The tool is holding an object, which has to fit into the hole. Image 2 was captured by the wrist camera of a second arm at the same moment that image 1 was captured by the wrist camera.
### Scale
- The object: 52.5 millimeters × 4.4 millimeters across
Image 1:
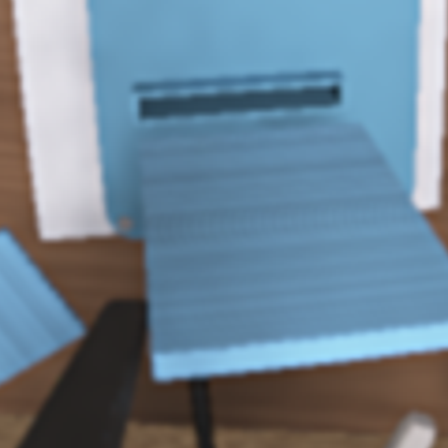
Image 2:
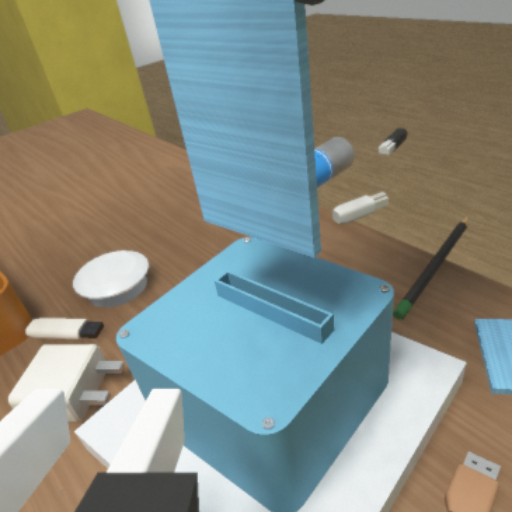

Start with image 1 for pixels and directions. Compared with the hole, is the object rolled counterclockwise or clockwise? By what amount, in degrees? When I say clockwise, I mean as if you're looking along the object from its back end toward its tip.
counterclockwise, 1°
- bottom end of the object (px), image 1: [251, 139]
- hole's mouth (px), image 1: [240, 102]
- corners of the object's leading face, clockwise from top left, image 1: [139, 139], [361, 121], [361, 139], [141, 157]
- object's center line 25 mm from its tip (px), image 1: [266, 180]
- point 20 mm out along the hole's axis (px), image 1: [249, 127]
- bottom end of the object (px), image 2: [258, 235]
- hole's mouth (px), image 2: [269, 296]
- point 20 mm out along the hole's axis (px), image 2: [263, 257]
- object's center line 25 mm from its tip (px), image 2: [248, 173]
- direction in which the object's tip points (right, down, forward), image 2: [0.12, 0.77, 0.63]
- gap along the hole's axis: 31 mm
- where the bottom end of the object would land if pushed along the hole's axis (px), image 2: [269, 298]
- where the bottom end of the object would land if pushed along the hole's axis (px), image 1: [237, 97]
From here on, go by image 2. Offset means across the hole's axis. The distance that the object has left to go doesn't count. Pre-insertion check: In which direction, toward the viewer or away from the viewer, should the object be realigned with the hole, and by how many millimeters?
Away from the viewer, 2 mm
